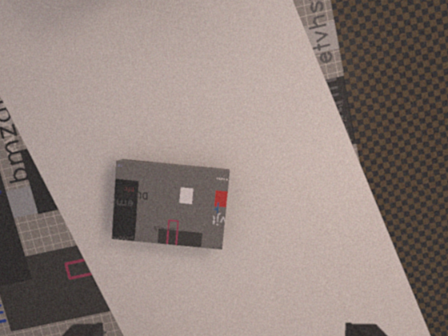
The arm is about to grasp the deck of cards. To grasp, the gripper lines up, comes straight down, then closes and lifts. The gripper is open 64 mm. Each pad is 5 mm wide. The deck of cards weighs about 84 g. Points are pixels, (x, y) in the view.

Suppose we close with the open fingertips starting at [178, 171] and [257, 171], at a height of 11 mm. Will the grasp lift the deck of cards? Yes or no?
No
